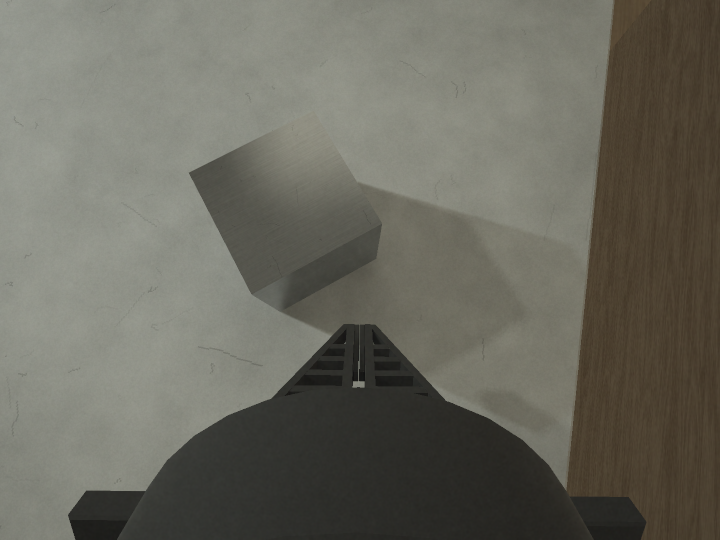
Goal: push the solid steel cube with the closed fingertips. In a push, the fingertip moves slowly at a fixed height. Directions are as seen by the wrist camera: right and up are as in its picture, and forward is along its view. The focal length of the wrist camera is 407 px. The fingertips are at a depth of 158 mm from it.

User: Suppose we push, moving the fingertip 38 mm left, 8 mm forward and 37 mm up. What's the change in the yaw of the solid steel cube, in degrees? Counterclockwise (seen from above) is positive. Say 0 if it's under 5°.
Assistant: -27

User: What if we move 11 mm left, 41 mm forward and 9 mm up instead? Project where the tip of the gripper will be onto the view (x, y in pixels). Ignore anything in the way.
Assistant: (336, 298)

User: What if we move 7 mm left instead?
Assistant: (340, 329)

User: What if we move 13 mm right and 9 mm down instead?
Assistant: (392, 353)

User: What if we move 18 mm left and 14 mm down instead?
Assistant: (312, 365)

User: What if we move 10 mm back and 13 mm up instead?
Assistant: (358, 295)

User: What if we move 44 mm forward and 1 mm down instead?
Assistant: (359, 317)
